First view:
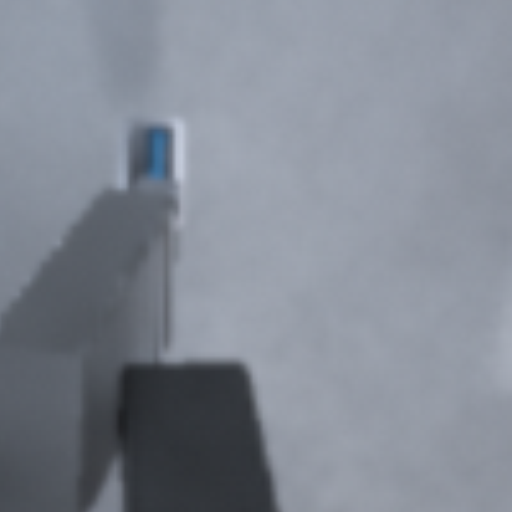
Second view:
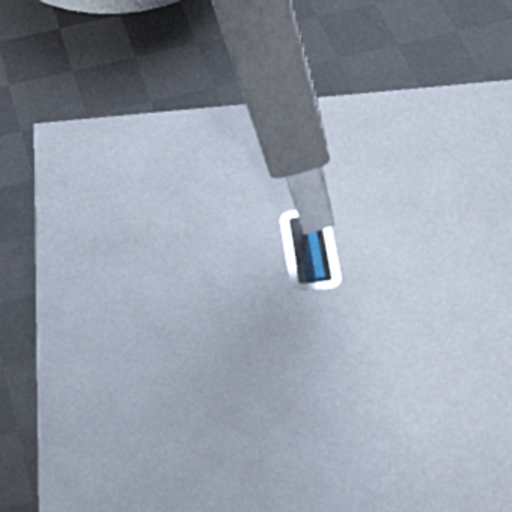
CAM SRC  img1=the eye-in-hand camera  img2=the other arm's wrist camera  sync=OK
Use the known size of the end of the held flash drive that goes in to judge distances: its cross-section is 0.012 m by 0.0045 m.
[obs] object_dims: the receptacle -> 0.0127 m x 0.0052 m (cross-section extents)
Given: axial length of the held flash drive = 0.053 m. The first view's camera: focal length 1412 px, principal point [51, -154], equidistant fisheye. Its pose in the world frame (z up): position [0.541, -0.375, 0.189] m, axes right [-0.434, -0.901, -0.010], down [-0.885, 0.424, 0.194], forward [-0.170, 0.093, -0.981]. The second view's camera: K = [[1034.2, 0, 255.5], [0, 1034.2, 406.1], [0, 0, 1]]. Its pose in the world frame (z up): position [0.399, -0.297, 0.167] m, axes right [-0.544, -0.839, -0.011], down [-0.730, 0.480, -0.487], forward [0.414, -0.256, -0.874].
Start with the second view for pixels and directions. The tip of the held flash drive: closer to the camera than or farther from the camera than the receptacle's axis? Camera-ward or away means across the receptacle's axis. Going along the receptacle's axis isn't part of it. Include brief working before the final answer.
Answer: The second view: tip at [314, 202], receptacle at [310, 248]
The first view: tip at [156, 231], receptacle at [150, 176]
Let g be the gap along the axis, d the offset away from the second view's camera, and s the offset to the right in the second view
s ≈ 0.2 mm
In the second view it looks 6.4 mm out along the axis: 0.61 g + 0.79 d = 6.4
In the first view it looks 5.9 mm out along the axis: 0.42 g - 0.86 d + 0.3 s = 5.9
Solving: g = 11.8 mm, d = -1.0 mm
So: closer
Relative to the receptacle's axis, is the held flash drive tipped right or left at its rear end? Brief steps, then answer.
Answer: Tip at [314, 202]
30 mm back along its center line: [259, 16]
If it were straight, that would be at [323, 30]
The difference has a component of 66.2 px left
At about 8.59 px/mm, that's 66.2 / 8.59 = 7.7 mm
Its rear end leans asin(7.7 / 30) = 15° that way, so its tip points right
So: left
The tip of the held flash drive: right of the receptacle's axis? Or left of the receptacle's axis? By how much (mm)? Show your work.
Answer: Tip at [314, 202], receptacle at [310, 248]
Gap along the axis ≈ 11.8 mm
Pushed straight in, it lands at [311, 254]
Its miss has a component of 1.3 px right
Scale that way ≈ 6.65 px/mm
Offset = 1.3 / 6.65 = 0.2 mm
So: right, 0.2 mm
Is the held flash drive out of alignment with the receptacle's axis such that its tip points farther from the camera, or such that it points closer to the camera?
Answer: closer
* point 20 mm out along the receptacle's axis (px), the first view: [161, 258]
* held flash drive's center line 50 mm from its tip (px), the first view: [39, 426]
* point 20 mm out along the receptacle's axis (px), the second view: [315, 156]
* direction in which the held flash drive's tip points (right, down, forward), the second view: [0.26, 0.58, 0.77]
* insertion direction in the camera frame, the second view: [0.01, 0.49, 0.87]
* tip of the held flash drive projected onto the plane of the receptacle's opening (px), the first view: [150, 185]
